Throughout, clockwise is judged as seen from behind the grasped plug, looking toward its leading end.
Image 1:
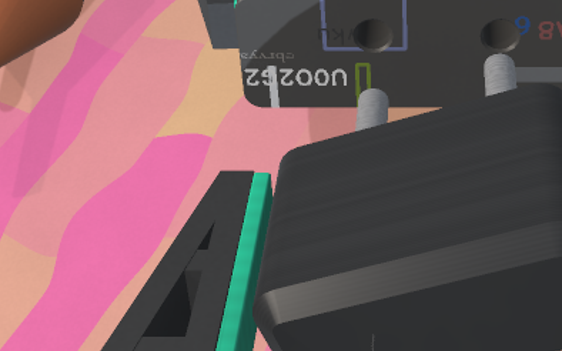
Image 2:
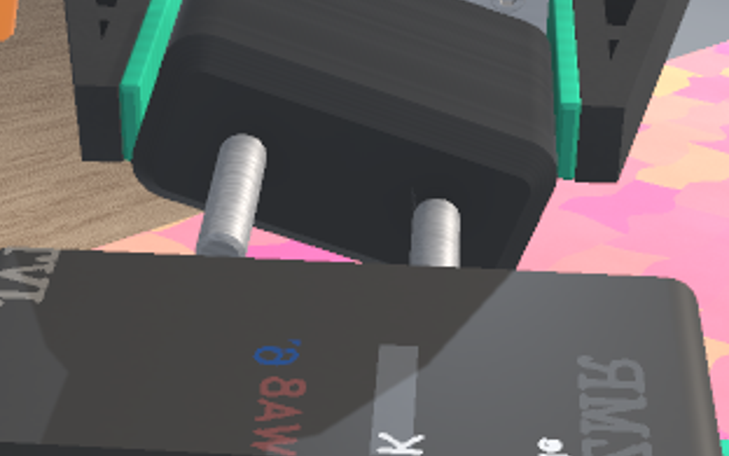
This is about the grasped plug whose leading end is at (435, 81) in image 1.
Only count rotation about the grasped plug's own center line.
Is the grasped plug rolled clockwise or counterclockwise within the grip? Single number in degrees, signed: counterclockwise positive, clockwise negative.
18
